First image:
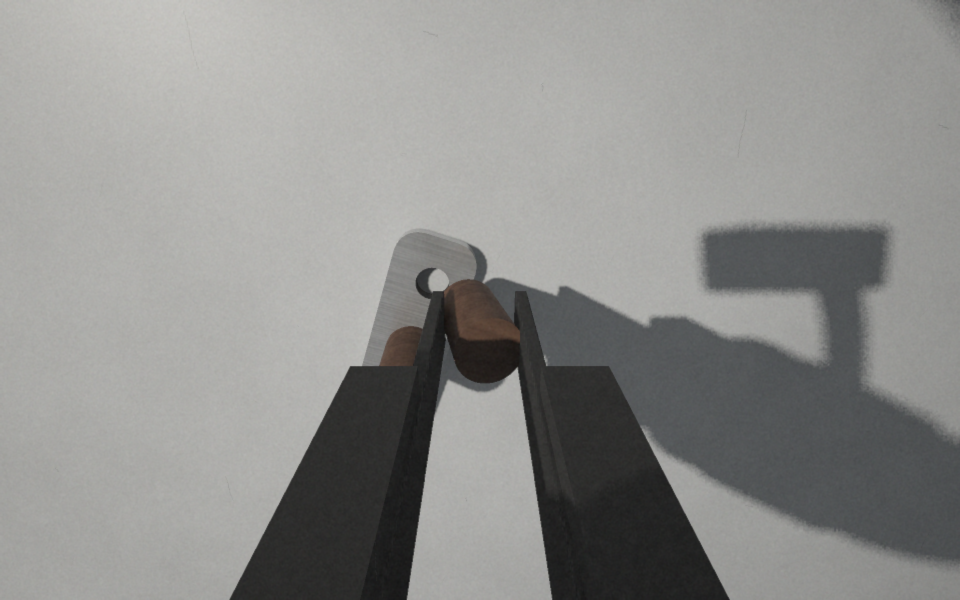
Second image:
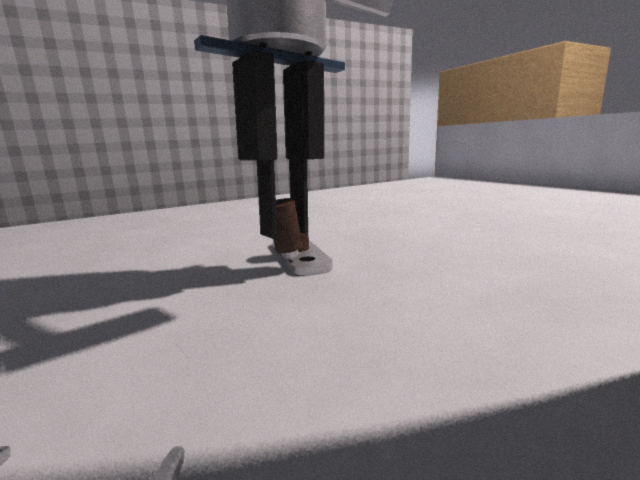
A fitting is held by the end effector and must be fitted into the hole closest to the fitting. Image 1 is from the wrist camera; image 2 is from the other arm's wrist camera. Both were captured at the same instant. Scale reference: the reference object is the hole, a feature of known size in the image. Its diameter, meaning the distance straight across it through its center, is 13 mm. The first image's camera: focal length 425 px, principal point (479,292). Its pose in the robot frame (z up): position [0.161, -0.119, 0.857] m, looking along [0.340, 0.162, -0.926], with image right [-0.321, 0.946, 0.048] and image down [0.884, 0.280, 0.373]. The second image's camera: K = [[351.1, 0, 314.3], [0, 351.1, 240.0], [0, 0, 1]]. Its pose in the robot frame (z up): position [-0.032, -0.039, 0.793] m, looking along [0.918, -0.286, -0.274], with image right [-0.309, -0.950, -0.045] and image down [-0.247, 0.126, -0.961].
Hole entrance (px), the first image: (432,283)
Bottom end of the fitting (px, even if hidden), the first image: (464,300)
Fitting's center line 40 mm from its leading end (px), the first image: (487,347)
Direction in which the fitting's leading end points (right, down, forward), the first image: [-0.21, -0.33, 0.92]
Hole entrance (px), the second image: (307,258)
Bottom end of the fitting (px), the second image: (290,255)
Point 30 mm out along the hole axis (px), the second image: (305,221)
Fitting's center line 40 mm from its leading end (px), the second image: (280,205)
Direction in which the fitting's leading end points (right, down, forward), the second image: [0.15, 0.91, 0.39]
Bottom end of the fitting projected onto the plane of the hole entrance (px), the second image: (290,260)
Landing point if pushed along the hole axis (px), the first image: (463,295)
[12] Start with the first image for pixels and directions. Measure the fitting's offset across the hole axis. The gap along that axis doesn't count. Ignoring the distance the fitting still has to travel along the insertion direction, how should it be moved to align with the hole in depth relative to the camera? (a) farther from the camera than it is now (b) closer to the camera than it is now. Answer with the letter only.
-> b
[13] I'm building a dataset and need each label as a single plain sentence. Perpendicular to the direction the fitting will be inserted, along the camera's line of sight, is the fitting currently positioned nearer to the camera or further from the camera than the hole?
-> It is positioned further from the camera.
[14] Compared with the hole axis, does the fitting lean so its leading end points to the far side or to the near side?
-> Far side
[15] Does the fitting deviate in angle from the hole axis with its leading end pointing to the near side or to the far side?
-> Far side
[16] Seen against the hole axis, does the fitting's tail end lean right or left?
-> Right
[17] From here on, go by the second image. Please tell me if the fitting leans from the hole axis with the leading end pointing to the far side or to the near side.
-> Far side
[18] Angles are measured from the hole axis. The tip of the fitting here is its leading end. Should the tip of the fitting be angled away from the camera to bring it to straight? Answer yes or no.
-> no
